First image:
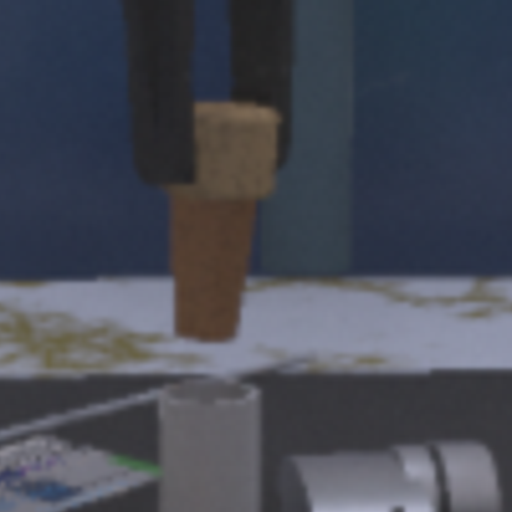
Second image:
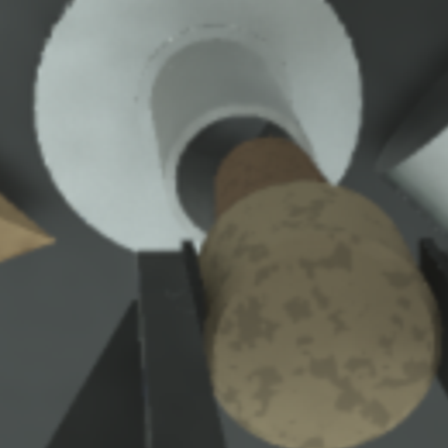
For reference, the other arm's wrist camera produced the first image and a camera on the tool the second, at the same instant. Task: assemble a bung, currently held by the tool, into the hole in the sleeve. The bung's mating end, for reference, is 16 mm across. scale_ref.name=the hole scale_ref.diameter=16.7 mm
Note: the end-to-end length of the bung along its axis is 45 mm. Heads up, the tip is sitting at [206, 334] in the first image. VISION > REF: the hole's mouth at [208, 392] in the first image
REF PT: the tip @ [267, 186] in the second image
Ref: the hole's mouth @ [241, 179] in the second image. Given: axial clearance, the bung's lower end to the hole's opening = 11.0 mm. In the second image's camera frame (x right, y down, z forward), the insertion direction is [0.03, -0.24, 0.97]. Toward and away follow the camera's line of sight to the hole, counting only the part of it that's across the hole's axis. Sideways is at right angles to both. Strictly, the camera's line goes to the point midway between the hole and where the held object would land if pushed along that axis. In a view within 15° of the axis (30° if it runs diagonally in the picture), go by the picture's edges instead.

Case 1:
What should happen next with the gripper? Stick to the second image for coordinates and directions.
Tilt the bung's rear end 4.1 degrees toward the camera, pivoting on its tip. Move the bung 2.6 mm left and 1.3 mm away from the camera. Then push it straight in.

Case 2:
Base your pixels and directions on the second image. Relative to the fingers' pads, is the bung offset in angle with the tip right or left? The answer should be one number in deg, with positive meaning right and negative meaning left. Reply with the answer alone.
-0.9
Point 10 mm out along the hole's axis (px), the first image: [208, 342]
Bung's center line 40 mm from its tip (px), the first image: [218, 131]
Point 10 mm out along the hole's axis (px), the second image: [249, 202]
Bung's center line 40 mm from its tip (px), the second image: [316, 328]
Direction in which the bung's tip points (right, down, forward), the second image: [0.02, -0.31, 0.95]
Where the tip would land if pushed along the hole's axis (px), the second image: [257, 163]
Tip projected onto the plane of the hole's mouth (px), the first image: [206, 388]

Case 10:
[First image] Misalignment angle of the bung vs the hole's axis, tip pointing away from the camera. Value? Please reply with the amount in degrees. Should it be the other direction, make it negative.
2.2

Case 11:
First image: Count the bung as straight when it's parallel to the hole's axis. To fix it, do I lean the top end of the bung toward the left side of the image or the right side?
Left side

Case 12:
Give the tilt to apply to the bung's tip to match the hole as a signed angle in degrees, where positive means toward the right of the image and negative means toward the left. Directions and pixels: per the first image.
+3.6°

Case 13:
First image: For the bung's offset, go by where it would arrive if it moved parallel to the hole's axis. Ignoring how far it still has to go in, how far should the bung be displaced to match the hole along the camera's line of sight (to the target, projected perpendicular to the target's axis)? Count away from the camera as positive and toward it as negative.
-2.9 mm

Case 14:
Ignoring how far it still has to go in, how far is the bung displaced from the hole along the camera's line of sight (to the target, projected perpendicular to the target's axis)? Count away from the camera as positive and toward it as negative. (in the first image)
+2.9 mm
